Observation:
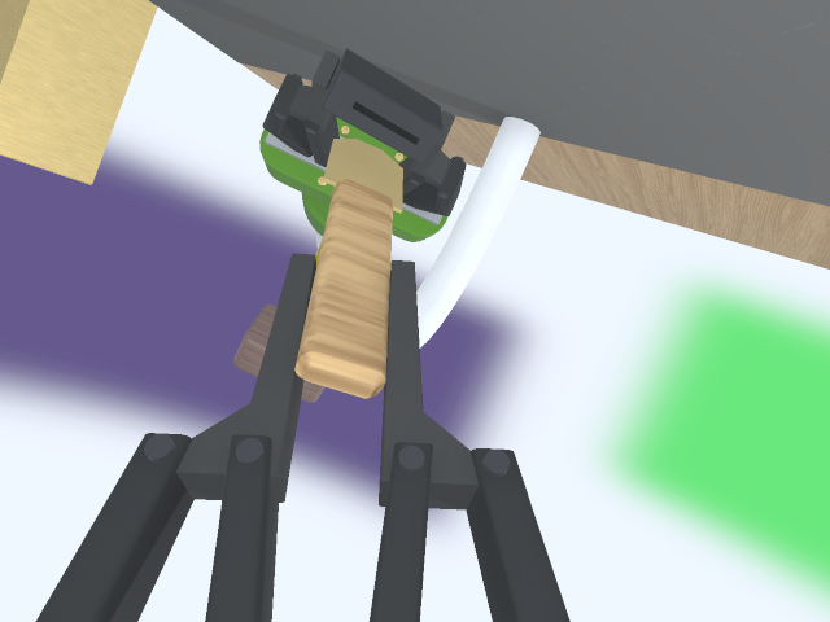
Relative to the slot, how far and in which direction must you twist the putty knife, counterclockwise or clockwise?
Twist it 5.7° clockwise.
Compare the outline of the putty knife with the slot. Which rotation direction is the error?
Counterclockwise
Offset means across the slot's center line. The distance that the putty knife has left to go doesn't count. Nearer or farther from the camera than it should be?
farther
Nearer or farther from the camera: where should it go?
nearer
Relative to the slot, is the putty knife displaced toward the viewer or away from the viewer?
Away from the viewer
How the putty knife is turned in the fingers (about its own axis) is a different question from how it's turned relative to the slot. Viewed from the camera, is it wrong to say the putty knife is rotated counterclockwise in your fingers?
Yes
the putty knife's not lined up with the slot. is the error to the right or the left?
to the left
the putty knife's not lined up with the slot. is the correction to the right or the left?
to the right
